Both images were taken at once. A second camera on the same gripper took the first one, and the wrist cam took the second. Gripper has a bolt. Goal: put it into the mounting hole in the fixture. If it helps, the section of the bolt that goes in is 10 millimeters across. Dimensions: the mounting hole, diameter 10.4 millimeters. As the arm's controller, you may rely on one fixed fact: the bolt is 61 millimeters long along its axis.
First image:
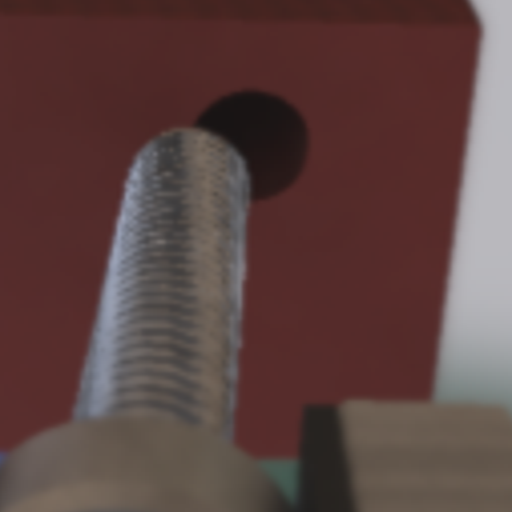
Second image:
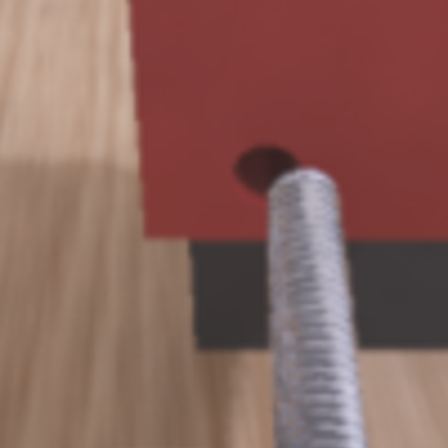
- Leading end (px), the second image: (302, 197)
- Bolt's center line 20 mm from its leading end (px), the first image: (173, 288)
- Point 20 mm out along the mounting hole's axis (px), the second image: (258, 270)
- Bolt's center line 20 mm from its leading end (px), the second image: (310, 305)
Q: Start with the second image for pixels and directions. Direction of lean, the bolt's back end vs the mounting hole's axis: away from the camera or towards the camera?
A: Away
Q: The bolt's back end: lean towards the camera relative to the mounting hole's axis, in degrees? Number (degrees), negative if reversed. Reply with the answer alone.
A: -2
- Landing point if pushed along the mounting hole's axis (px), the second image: (304, 172)
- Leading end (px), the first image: (188, 181)
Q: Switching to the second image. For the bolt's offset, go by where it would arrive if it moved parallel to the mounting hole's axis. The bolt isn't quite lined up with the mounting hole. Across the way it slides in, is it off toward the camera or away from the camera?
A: toward
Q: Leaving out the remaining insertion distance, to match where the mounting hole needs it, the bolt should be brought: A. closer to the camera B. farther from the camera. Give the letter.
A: B
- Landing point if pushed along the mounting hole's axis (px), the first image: (187, 151)
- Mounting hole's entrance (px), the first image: (249, 147)
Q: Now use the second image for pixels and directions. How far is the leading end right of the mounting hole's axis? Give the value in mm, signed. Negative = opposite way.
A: 5.2
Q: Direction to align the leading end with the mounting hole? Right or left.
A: Left
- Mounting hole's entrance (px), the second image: (268, 175)
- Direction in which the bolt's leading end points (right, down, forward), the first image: [0.06, -0.50, 0.87]
